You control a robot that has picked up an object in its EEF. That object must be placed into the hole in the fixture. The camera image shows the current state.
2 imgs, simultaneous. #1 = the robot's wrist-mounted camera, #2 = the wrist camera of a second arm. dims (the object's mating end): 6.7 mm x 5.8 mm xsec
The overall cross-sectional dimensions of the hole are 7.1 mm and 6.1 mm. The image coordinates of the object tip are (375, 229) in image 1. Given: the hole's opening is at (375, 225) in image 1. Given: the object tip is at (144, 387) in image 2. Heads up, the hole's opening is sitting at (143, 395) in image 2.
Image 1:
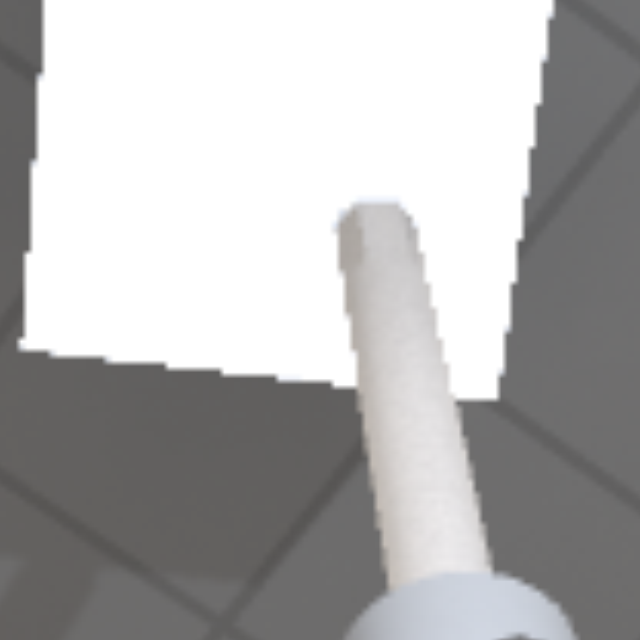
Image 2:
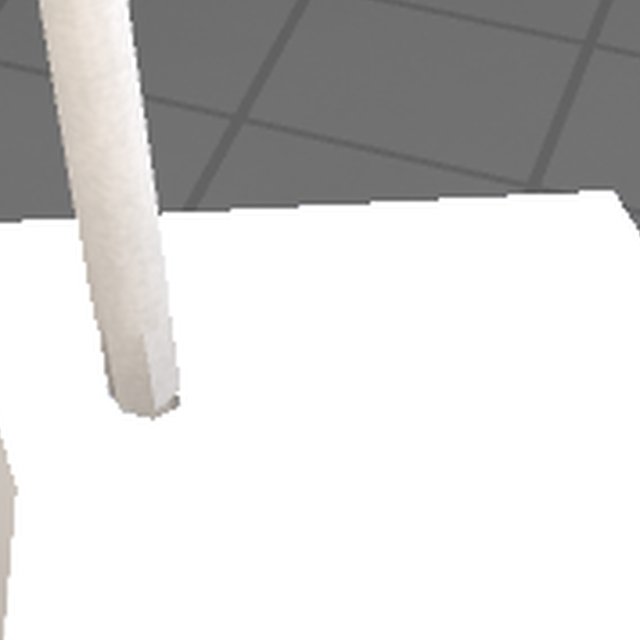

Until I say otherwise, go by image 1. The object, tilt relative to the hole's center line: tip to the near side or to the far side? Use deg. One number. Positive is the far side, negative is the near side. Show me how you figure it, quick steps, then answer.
Tip at (375, 229)
50 mm back along its center line: (447, 614)
If it were straight, that would be at (368, 444)
The difference has a component of 177.2 px to the far side
At about 14.95 px/mm, that's 177.2 / 14.95 = 11.9 mm
Its back end leans asin(11.9 / 50) = 14° that way, so its tip points to the near side
=> -14
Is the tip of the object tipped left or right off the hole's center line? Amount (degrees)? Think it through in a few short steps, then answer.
Tip at (375, 229)
50 mm back along its center line: (447, 614)
If it were straight, that would be at (368, 444)
The difference has a component of 85.9 px right
At about 16.08 px/mm, that's 85.9 / 16.08 = 5.3 mm
Its back end leans asin(5.3 / 50) = 6° that way, so its tip points left
=> left, 6°
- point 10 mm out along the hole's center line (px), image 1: (374, 260)
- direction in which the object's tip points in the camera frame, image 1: [-0.07, -0.57, 0.82]
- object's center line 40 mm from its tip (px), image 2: (89, 42)
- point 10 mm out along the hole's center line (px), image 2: (154, 302)
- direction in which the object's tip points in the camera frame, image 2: [0.22, 0.73, 0.65]
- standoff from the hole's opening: 0.9 mm
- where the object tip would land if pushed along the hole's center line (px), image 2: (143, 396)
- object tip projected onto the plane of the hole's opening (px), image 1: (375, 226)
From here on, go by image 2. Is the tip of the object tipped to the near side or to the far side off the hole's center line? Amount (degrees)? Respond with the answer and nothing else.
far side, 11°
